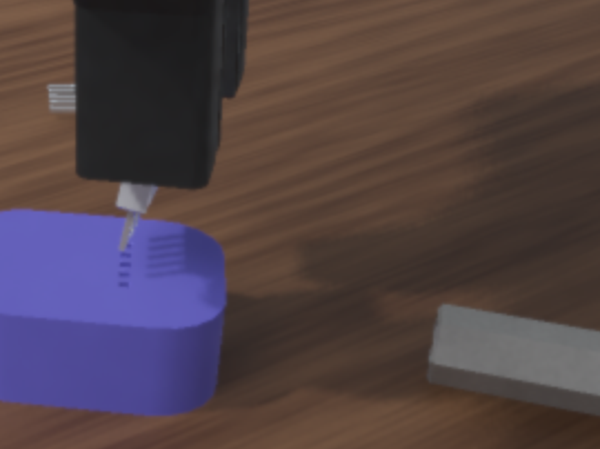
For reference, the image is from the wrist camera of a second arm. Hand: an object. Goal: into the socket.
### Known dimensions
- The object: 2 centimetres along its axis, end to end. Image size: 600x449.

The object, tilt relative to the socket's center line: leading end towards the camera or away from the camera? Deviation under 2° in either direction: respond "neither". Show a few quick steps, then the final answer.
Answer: If it were straight, the object would be seen about 62° from end-on
It's seen about 70° from end-on
Its rear end leans 70 - 62 = 8° away from the camera, so its leading end points towards the camera
Final answer: towards
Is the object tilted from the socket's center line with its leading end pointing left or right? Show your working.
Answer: Leading end at (128, 236)
10 mm back along its center line: (146, 162)
If it were straight, that would be at (133, 164)
The difference has a component of 12.6 px right
At about 8.23 px/mm, that's 12.6 / 8.23 = 1.5 mm
Its rear end leans asin(1.5 / 10) = 9° that way, so its leading end points left
Final answer: left
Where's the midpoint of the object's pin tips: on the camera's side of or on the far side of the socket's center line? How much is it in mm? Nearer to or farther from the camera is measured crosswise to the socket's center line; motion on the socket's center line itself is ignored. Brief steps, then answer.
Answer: Leading end at (128, 236), socket at (125, 263)
Gap along the axis ≈ 3.4 mm
Pushed straight in, it lands at (126, 260)
Its miss has a component of 3.9 px away from the camera
Scale that way ≈ 3.83 px/mm
Offset = 3.9 / 3.83 = 1.0 mm
Final answer: 1.0 mm to the far side
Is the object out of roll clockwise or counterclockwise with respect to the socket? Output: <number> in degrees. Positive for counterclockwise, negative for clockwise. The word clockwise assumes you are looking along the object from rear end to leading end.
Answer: -8
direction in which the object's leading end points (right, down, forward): [-0.18, 0.92, 0.34]
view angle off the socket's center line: 61°
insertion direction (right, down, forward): [-0.01, 0.90, 0.44]
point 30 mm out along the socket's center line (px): (143, 39)
